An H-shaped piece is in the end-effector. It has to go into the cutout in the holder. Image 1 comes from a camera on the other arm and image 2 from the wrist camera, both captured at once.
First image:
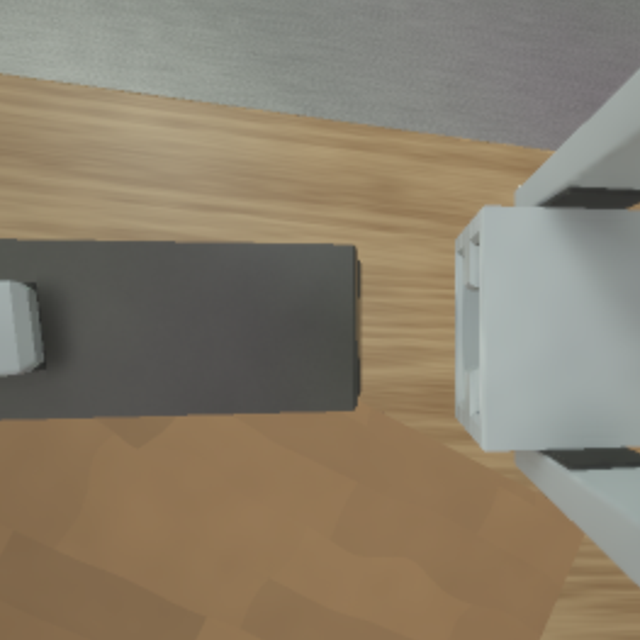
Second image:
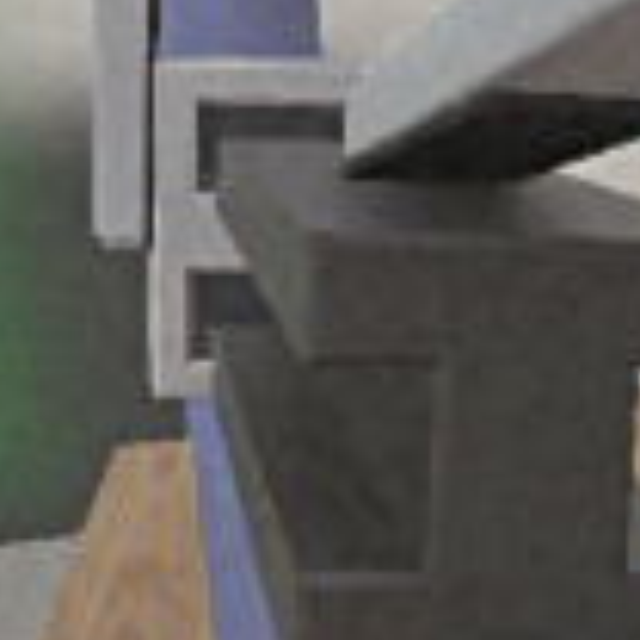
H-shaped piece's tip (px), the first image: (359, 327)
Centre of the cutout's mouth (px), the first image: (466, 328)
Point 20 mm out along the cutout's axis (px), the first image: (363, 328)
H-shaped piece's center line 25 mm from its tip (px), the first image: (222, 328)
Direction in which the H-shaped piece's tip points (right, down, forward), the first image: [0.99, 0.00, 0.17]
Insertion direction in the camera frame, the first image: [0.99, 0.00, 0.17]
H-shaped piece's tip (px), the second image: (342, 271)
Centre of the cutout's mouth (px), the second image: (322, 237)
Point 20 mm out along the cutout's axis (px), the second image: (343, 259)
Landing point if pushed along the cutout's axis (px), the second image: (320, 247)
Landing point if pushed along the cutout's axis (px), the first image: (465, 327)

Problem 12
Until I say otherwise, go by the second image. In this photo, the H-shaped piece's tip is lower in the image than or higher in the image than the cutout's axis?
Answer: Lower

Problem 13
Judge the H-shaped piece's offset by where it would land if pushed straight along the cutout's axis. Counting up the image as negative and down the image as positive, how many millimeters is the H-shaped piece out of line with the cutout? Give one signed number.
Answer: +1.2 mm

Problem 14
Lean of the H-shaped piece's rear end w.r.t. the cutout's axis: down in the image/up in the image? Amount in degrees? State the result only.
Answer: 0°

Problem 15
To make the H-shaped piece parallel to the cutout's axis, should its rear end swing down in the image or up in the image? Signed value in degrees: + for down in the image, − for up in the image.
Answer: 0

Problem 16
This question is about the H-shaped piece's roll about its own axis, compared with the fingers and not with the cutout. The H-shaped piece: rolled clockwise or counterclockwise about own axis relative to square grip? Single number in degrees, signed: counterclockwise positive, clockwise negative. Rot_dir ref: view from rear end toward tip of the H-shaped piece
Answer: 0
